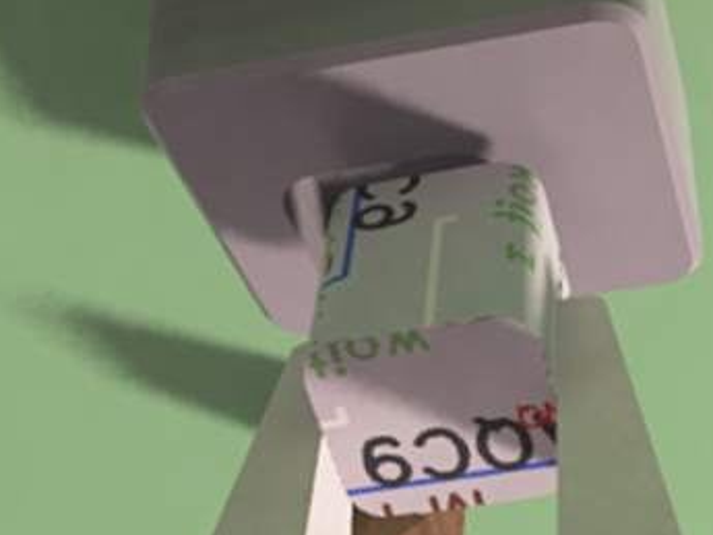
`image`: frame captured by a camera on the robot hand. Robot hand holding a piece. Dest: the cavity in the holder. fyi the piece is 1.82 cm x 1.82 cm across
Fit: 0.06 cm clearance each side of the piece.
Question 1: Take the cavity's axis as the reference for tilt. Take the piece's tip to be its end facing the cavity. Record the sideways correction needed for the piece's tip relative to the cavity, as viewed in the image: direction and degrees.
Left, 3°

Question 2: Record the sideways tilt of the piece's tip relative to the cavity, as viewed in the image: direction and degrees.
Right, 3°

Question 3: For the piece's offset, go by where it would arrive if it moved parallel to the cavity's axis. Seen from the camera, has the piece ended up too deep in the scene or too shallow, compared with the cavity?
Too shallow

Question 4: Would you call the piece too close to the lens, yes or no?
Yes

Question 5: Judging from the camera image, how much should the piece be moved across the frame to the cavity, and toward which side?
3.8 mm toward the left

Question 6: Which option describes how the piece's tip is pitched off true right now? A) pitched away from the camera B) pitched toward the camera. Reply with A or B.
A

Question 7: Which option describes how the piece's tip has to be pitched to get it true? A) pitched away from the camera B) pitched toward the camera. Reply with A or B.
B

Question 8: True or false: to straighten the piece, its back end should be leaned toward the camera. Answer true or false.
false
